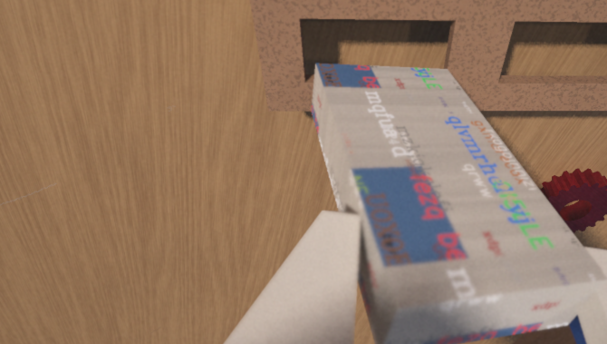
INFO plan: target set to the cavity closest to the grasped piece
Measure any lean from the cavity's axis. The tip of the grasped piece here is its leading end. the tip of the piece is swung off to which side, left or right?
left
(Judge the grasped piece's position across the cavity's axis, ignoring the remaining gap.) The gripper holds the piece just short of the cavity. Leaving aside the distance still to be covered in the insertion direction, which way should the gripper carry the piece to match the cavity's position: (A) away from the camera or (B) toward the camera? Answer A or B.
B
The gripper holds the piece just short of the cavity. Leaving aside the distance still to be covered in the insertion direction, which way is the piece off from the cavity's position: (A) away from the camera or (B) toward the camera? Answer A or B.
A
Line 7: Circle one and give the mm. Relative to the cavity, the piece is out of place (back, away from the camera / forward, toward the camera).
Back, away from the camera, 5.8 mm
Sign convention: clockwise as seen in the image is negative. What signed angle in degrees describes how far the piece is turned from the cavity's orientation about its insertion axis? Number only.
-9
